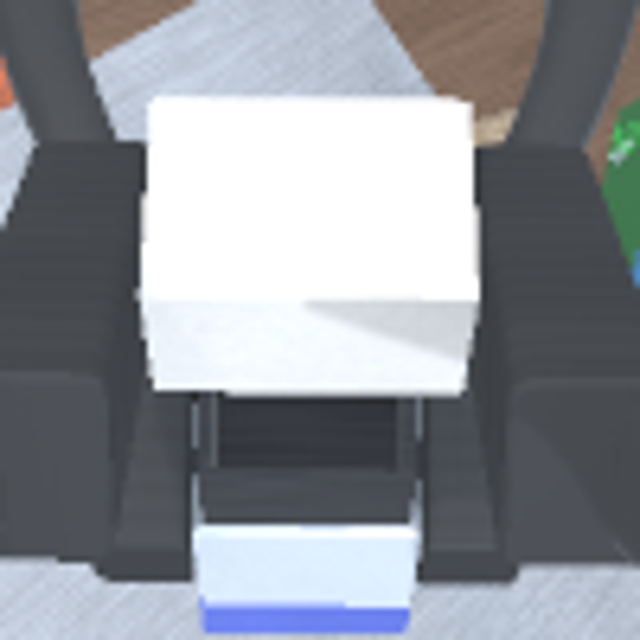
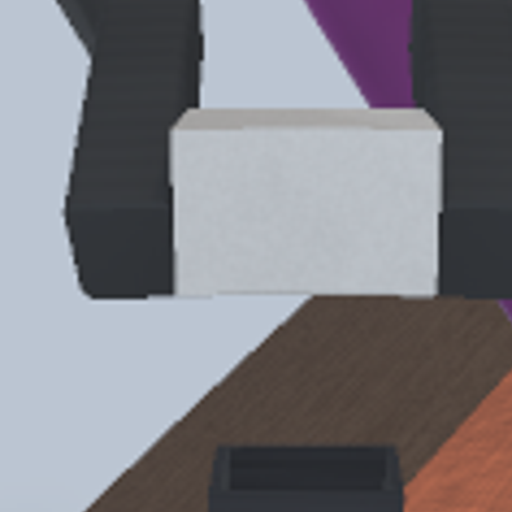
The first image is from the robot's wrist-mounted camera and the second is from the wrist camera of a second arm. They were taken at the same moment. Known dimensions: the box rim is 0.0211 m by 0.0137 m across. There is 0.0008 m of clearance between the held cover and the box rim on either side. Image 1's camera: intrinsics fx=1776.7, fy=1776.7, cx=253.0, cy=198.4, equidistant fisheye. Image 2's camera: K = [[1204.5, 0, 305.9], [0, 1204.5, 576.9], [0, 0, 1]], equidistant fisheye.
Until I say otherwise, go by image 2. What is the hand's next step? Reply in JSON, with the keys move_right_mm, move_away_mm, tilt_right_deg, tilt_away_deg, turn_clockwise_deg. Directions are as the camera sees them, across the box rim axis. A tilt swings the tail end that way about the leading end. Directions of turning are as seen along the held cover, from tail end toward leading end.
{"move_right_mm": 0.0, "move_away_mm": 0.0, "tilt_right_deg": 0, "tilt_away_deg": 0, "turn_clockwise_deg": 0}

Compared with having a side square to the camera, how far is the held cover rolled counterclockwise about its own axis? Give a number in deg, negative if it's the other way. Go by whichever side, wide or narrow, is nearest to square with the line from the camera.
0

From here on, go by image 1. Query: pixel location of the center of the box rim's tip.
(307, 410)

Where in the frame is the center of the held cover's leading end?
(309, 298)

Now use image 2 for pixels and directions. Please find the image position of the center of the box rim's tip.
(306, 468)

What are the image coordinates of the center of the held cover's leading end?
(306, 273)

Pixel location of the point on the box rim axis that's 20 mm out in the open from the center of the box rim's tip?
(306, 295)

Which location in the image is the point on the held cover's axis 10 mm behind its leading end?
(306, 180)

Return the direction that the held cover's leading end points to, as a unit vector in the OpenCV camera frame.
[0.00, 0.88, 0.48]

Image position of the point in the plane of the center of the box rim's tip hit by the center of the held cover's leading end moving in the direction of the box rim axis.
(306, 468)

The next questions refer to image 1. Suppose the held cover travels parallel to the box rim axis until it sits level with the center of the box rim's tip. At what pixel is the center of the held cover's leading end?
(307, 410)
